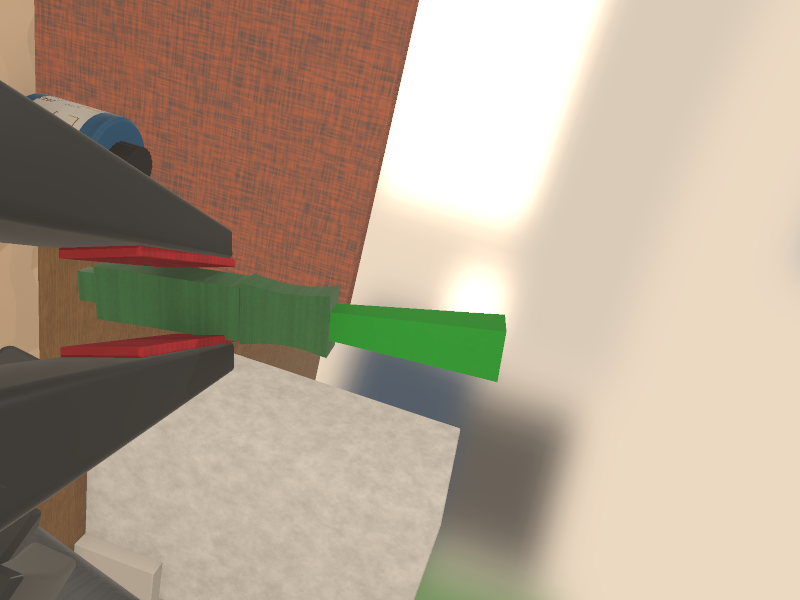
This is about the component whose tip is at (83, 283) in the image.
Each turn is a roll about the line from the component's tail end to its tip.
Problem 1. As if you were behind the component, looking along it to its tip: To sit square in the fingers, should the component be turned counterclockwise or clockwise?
clockwise

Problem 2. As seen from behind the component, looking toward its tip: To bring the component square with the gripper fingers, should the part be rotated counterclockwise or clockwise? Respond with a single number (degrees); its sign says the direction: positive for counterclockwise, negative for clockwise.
-18

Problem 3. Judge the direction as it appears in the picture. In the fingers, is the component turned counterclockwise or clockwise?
counterclockwise

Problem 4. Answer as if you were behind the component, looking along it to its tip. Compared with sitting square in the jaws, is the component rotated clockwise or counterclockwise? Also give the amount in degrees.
counterclockwise, 18°
